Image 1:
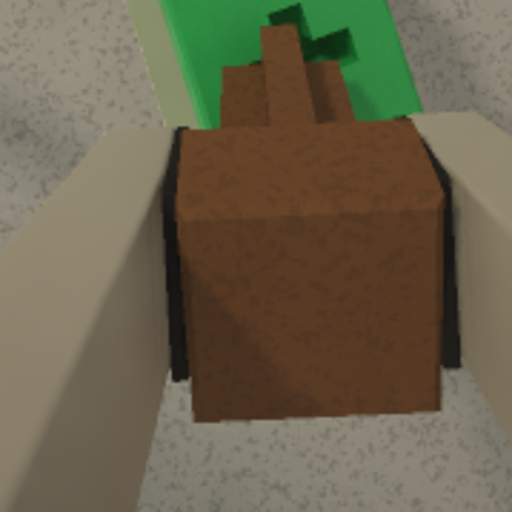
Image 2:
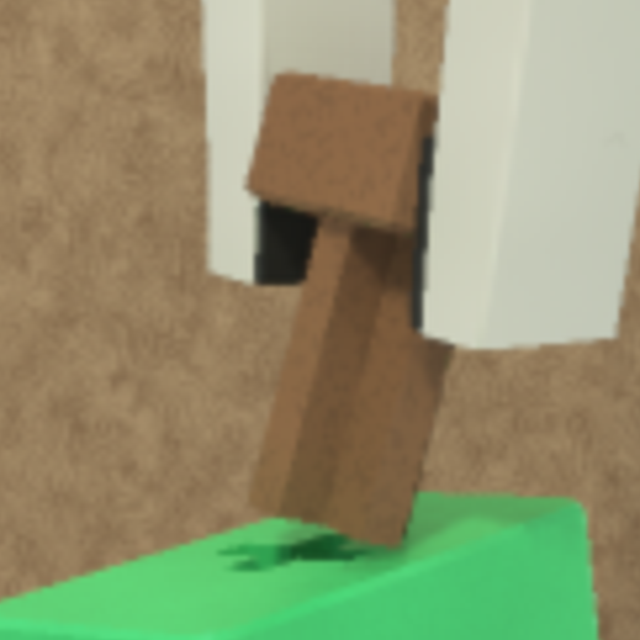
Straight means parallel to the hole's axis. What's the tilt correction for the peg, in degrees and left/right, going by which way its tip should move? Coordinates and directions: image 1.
9° left
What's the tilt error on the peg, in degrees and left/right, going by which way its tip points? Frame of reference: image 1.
9° right
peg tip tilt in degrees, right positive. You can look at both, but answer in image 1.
9
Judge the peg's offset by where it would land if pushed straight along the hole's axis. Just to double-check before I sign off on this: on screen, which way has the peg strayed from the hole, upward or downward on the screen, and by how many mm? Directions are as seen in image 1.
Downward, 2 mm
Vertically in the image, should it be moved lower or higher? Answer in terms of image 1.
Higher
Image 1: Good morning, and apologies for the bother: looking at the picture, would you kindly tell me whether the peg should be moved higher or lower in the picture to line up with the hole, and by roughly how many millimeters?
Higher, by 2 mm
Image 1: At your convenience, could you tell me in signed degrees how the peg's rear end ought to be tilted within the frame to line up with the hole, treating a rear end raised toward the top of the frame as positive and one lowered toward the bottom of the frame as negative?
+18°
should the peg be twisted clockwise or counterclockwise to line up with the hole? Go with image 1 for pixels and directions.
counterclockwise
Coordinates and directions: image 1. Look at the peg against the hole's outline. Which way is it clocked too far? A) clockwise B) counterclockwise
A
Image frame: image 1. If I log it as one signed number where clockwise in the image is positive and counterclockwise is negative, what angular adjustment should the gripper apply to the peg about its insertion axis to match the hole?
-14°
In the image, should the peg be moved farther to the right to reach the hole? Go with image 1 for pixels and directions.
Yes
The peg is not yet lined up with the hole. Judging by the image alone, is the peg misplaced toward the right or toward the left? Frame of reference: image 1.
Toward the left
